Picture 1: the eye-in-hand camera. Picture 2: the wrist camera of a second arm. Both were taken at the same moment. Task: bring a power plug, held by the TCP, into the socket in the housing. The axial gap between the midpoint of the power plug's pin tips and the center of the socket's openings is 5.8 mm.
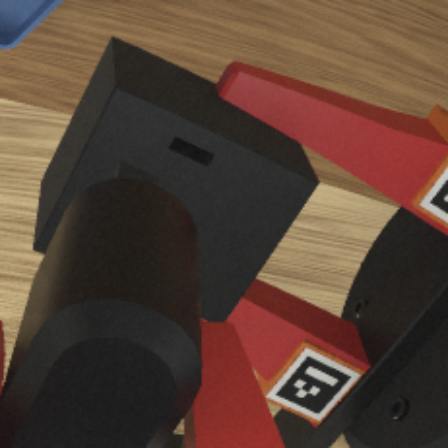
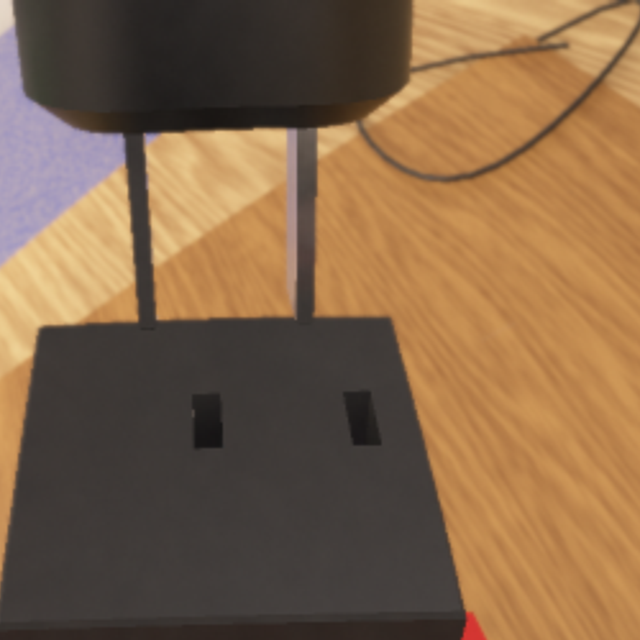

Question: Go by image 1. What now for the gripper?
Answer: Tilt the power plug's back end 4° right and 3° to the far side, pivoting on its tip. Shift the power plug 8.8 mm right. Then slide it straight in.

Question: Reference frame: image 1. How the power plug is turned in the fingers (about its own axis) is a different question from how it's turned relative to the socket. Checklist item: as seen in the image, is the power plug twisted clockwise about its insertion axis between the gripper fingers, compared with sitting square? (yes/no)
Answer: Yes
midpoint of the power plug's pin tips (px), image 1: (119, 204)
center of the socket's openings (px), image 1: (173, 183)
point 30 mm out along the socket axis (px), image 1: (190, 286)
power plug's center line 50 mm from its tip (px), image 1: (91, 411)
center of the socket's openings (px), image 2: (285, 418)
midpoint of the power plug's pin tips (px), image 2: (224, 310)
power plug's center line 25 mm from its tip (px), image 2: (214, 19)
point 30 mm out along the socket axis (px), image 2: (291, 72)
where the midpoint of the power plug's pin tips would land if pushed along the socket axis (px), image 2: (225, 365)
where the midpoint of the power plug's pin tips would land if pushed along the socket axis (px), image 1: (119, 188)

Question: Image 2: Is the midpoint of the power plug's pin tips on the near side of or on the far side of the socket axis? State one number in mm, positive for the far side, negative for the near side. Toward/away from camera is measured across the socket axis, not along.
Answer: +7.2
